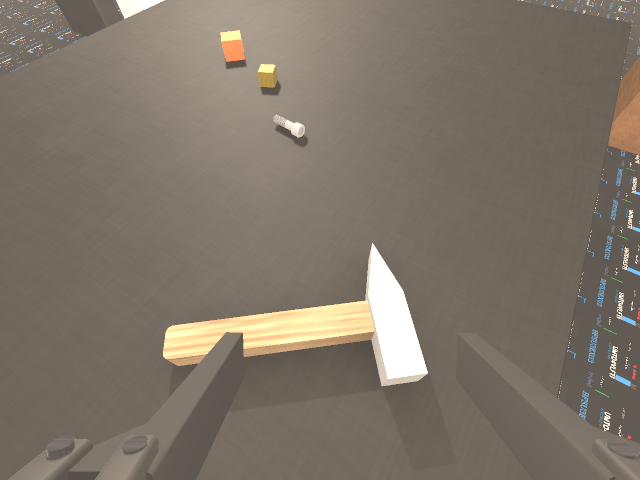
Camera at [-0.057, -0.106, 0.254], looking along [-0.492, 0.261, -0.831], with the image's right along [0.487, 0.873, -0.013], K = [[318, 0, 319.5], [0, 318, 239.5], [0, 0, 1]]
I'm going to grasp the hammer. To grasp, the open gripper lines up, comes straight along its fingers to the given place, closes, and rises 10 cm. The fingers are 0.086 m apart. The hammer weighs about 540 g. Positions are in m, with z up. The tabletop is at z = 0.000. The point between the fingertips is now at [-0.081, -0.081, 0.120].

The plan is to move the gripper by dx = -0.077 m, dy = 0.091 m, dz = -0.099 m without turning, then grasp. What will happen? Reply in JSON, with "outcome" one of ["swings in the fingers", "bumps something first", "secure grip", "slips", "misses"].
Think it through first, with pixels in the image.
Open fingertips: [333, 249] and [434, 249]
Their height above the table: 0.022 m
Way in: clear.
The fingers overlap it by 0.016 m from their tips.
Width at the pads: 0.011 m
Once gripped, the pads press on it about 20° from head-on.
Weight: about 540 g
Center of mass: [378, 322]
That's more twist than the pads can resist.
Answer: {"outcome": "swings in the fingers"}

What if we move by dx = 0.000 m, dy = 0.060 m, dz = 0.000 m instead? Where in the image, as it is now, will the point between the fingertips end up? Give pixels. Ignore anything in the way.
[462, 288]

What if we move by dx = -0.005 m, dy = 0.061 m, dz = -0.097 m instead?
[410, 341]

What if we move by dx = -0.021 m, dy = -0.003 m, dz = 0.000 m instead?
[318, 316]

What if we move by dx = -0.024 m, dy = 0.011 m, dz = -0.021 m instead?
[339, 312]
